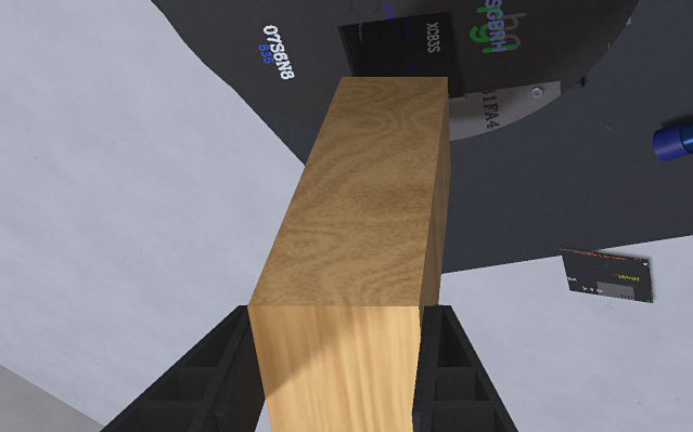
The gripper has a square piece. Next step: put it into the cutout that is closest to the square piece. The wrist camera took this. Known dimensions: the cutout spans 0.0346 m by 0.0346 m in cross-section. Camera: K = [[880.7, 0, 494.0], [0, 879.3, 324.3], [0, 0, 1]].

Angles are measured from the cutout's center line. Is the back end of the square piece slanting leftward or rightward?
It slants leftward.
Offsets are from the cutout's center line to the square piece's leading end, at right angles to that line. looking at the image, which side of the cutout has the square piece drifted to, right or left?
left
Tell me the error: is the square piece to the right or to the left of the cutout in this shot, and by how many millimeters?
To the left, 3.0 millimeters
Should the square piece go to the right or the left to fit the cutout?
It should go to the right.
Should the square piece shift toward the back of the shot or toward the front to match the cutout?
Toward the front
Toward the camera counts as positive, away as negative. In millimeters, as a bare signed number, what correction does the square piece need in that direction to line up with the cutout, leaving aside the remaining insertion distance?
14.7
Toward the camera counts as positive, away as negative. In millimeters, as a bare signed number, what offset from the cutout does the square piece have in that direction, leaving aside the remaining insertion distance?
-14.7
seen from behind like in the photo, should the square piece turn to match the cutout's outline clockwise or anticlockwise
anticlockwise
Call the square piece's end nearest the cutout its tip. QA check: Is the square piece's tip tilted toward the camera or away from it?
The tip is tilted 19° away from the camera.
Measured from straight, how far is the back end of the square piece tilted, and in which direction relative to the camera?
19°, toward the camera
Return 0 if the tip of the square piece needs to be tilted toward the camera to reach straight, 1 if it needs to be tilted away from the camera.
0
